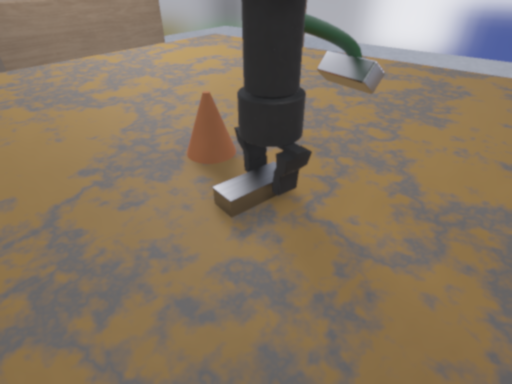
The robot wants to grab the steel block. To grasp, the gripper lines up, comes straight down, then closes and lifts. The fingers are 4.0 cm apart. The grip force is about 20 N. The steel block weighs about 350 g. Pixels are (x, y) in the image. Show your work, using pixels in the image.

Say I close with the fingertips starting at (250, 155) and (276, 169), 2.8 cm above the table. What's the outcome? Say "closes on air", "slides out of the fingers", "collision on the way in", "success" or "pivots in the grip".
Way in: clear.
Between the pads: nothing. They close 0.8 cm short of it.
Answer: closes on air
